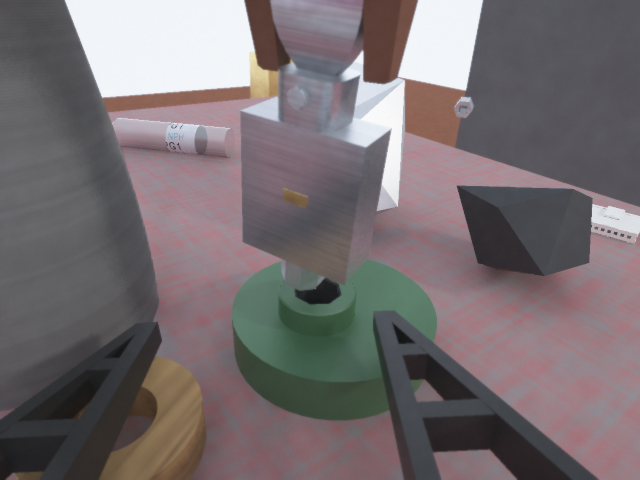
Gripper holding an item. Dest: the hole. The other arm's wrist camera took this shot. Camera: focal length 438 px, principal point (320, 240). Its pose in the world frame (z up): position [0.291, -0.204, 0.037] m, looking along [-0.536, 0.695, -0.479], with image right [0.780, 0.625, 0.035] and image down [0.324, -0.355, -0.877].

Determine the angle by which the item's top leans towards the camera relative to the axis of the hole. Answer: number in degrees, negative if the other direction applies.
6
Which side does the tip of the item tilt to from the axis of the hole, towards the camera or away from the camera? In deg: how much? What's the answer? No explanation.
away, 6°
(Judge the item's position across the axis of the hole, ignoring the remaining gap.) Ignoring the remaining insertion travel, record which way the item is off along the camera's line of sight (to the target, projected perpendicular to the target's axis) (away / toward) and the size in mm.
Toward, 2.0 mm
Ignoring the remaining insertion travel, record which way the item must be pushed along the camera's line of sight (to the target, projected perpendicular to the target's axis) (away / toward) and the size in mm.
Away, 2.0 mm
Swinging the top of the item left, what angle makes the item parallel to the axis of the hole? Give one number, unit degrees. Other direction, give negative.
3
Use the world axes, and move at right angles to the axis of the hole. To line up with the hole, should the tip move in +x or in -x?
+x
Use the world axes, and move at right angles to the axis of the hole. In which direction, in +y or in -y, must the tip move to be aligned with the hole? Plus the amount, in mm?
+y, 4.0 mm
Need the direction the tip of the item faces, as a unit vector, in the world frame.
[-0.10, 0.05, -0.99]
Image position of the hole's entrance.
(317, 290)
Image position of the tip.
(302, 278)
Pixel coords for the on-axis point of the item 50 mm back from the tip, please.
(319, 76)
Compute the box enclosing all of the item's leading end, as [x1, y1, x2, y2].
[284, 267, 321, 290]
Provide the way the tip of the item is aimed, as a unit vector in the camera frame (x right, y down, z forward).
[-0.08, 0.82, 0.57]
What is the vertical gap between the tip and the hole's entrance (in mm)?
4.9 mm
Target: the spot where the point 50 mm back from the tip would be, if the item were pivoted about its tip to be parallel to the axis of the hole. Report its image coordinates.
(307, 70)
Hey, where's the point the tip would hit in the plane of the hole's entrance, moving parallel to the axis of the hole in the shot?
(302, 294)
